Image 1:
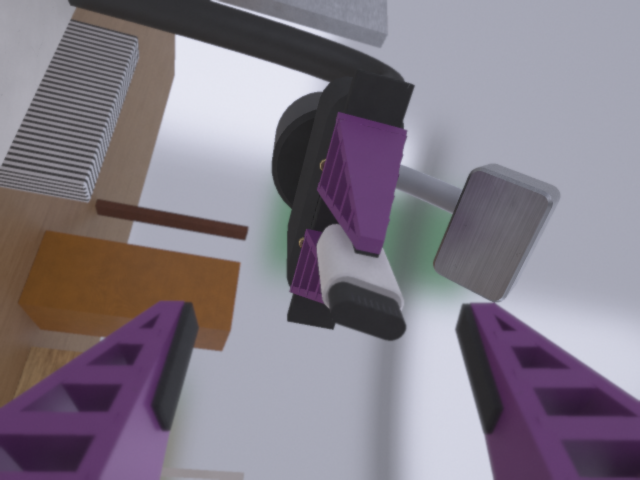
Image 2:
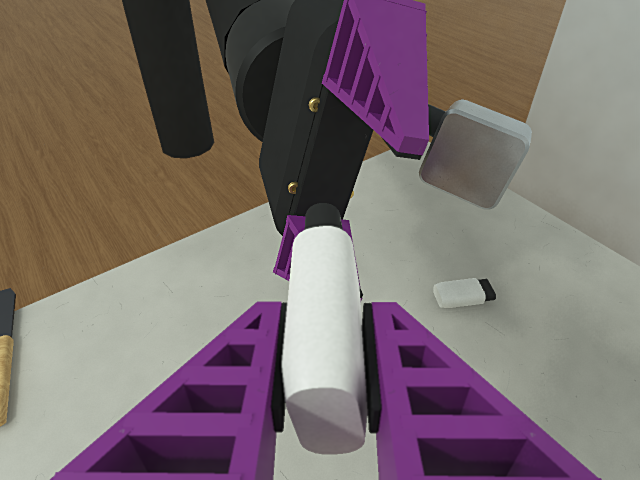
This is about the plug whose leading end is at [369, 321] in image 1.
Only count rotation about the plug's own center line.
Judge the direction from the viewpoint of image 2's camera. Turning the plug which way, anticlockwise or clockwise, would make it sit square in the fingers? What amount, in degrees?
clockwise, 9°

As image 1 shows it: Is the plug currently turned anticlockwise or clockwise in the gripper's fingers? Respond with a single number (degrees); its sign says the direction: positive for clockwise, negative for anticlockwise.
9
